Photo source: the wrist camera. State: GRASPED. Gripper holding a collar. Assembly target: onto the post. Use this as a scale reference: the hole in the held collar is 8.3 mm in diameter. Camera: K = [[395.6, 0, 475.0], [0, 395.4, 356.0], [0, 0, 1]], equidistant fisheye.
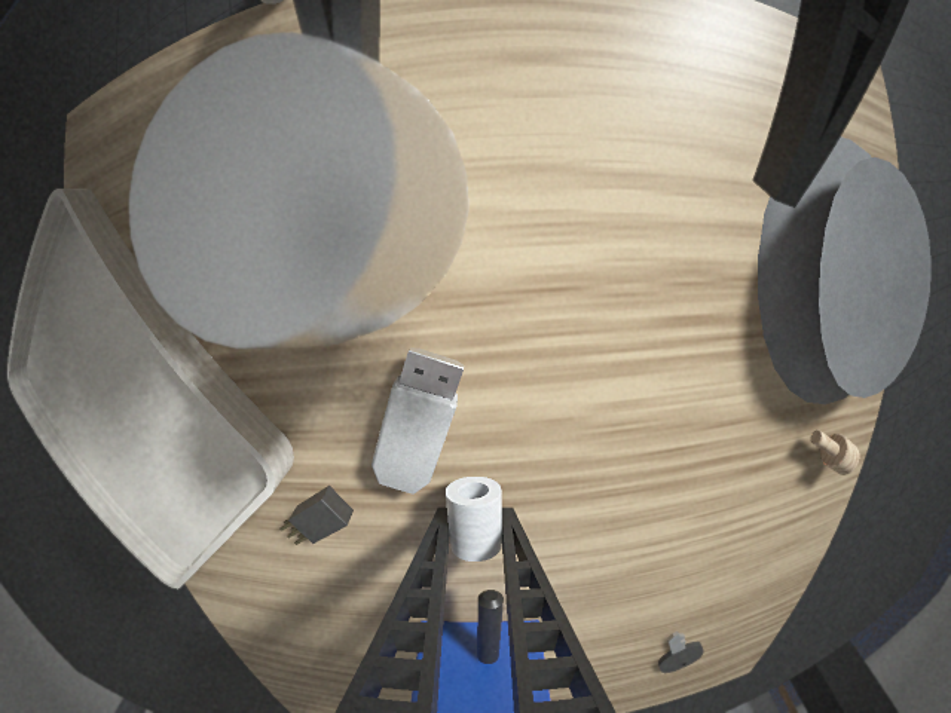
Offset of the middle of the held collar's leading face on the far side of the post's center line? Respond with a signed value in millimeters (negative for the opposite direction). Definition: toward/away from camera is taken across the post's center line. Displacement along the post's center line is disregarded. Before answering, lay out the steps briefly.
Leading end at [476, 545], post at [490, 595]
Gap along the axis ≈ 15.2 mm
Pushed straight on, it lands at [476, 579]
Its miss has a component of 16.4 px to the far side
Scale that way ≈ 2.39 px/mm
Offset = 16.4 / 2.39 = 6.9 mm
Final answer: 6.9
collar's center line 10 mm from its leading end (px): [474, 518]
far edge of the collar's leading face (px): [477, 530]
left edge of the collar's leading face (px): [451, 545]
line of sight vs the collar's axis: 50°
